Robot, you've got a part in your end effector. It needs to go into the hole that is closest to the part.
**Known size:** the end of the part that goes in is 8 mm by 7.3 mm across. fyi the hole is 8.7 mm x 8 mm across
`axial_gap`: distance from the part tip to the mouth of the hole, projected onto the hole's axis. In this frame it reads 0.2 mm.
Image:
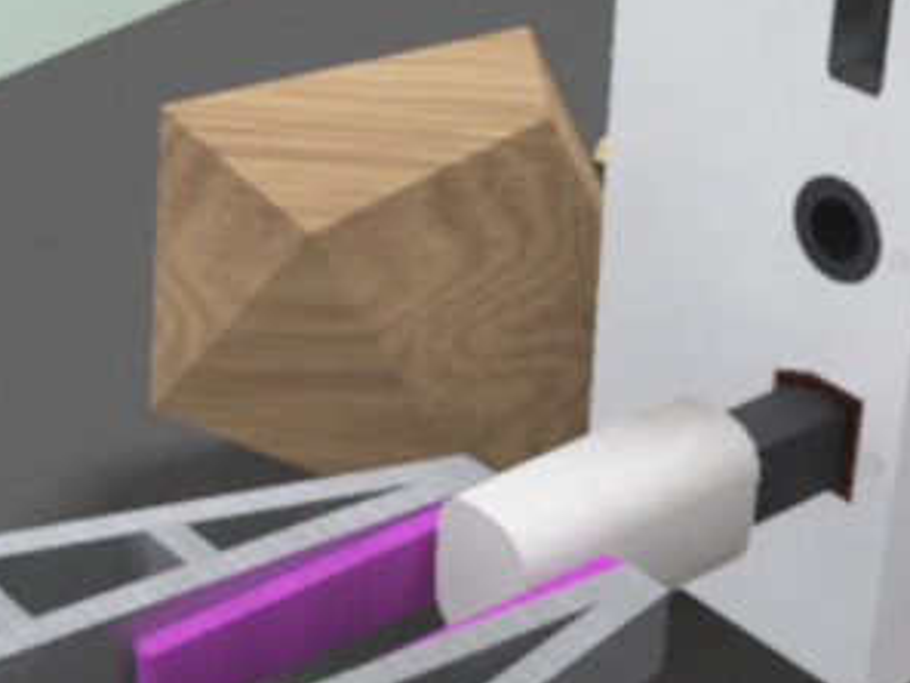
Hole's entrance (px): [814, 428]
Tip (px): [813, 428]
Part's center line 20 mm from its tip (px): [641, 508]
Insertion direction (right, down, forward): [0.85, -0.33, 0.41]
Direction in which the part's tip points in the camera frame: [0.85, -0.33, 0.41]
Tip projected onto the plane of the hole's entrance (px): [814, 428]
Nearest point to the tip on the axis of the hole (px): [812, 428]

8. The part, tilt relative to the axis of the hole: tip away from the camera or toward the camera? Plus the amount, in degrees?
0°

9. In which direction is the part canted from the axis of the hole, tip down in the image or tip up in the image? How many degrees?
0°
